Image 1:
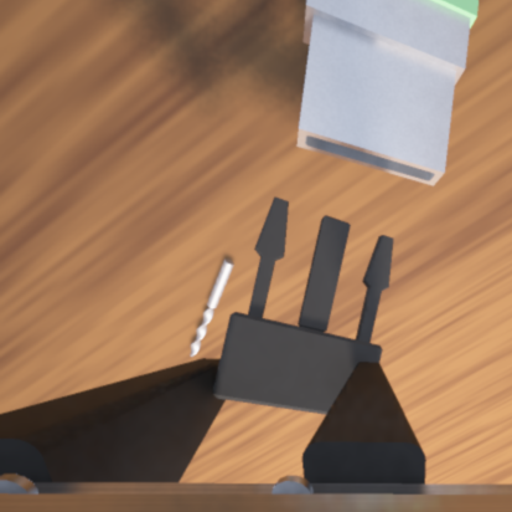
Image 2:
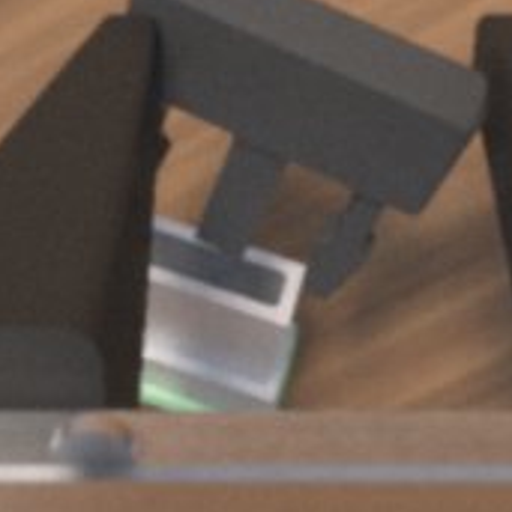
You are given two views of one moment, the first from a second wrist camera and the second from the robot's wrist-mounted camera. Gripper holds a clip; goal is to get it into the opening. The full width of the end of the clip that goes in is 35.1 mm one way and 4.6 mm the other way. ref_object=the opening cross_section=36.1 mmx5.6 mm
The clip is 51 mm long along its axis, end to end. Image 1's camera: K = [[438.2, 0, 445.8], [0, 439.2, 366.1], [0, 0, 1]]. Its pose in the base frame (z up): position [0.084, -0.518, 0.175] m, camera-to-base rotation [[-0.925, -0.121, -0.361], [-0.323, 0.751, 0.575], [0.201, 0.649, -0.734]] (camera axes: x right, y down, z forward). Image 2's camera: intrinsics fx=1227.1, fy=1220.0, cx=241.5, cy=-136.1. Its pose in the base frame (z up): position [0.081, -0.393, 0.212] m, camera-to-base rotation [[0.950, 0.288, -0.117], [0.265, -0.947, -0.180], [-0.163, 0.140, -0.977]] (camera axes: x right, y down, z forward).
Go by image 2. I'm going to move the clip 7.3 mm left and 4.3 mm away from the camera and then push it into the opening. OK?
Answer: Not yet. Swing the clip's rear end 6° left and 5° towards the camera, pivoting on its leading end. Twist it 5° counterclockwise, as seen from its rear end. Then make that move, and slide it straight in.

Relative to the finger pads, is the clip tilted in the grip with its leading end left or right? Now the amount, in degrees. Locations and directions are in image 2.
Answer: 11° left

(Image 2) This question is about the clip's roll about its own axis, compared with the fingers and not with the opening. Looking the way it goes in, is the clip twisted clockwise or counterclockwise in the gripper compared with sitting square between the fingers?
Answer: It's twisted clockwise in the gripper.

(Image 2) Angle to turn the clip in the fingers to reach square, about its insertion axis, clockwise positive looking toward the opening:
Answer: -22°
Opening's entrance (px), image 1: (372, 159)
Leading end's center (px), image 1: (336, 220)
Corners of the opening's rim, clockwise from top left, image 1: (306, 134), (436, 173), (429, 181), (304, 145)
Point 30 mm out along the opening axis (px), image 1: (359, 264)
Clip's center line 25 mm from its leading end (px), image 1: (315, 312)
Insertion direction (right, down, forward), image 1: [0.11, -0.99, 0.05]
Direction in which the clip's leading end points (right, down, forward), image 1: [0.22, -0.98, 0.00]
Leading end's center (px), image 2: (223, 236)
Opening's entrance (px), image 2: (168, 251)
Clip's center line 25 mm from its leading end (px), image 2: (262, 145)
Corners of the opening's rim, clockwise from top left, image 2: (62, 196), (289, 273), (278, 309), (48, 230)
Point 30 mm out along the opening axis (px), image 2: (178, 167)
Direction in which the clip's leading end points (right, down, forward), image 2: [-0.20, 0.66, 0.73]
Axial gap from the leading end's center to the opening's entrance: 20.4 mm
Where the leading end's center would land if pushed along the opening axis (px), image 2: (212, 288)
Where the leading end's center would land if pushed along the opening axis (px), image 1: (345, 146)

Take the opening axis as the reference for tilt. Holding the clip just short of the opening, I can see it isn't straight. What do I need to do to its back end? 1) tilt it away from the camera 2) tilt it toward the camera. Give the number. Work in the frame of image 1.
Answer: 2
